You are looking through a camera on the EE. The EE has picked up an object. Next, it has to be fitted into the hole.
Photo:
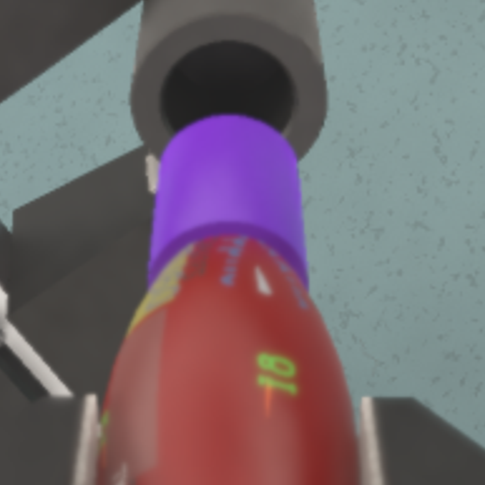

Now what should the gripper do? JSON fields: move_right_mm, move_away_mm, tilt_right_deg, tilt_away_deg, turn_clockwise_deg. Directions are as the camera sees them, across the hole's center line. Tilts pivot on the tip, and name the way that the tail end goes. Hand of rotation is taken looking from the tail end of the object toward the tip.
{"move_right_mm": 0.0, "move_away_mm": 0.0, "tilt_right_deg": 0, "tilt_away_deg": 0, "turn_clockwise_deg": 0}
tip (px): [228, 174]
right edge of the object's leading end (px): [295, 174]
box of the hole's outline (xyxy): [163, 44, 293, 160]
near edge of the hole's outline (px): [228, 44]
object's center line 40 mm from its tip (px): [228, 413]
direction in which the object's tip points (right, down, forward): [0.02, -0.53, 0.85]
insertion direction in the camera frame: [0.02, -0.53, 0.85]
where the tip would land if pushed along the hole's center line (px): [228, 104]
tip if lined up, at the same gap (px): [228, 174]
